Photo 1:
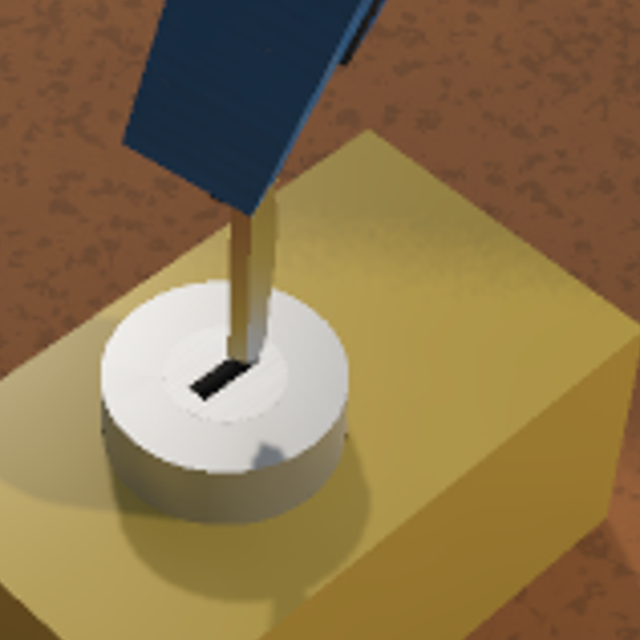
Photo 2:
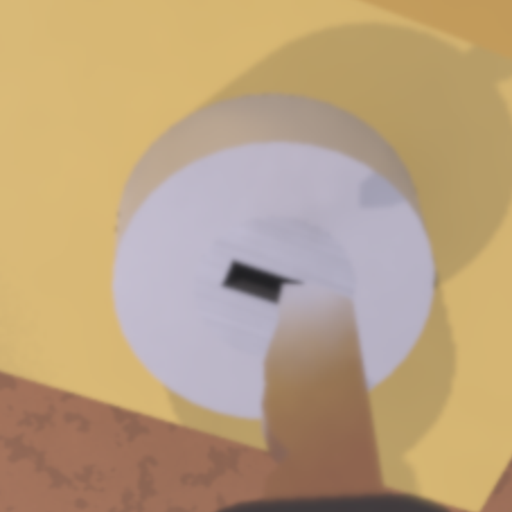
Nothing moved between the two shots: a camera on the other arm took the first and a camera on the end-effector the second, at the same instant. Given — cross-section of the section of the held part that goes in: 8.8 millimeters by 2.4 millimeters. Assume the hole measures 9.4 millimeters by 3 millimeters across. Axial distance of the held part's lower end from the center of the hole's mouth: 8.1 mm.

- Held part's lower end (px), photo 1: [251, 350]
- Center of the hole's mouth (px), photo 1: [225, 373]
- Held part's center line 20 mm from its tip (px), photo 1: [255, 231]
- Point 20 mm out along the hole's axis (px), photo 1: [227, 259]
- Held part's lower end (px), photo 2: [299, 295]
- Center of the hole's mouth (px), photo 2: [274, 288]
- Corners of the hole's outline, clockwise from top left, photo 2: [232, 259], [328, 290], [315, 316], [220, 285]
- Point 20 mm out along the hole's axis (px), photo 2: [285, 412]
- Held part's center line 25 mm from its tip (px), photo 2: [318, 469]
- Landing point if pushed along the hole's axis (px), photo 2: [293, 249]
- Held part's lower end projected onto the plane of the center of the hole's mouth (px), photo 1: [250, 394]
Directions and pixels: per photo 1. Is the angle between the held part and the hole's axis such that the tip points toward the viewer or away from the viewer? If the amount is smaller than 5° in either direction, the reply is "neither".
neither
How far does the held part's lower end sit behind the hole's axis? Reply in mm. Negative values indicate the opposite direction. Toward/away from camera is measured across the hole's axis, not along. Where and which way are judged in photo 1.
-3.2
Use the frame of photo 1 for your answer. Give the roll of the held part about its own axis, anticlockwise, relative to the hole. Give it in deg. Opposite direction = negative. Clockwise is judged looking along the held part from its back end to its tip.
24
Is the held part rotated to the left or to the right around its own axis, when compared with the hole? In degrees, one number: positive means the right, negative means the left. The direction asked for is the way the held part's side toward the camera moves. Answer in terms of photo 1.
24
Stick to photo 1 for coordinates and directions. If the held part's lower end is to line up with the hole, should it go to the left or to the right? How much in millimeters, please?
Left, 3.0 mm
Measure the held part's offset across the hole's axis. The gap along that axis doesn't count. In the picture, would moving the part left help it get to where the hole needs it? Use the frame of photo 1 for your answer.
Yes
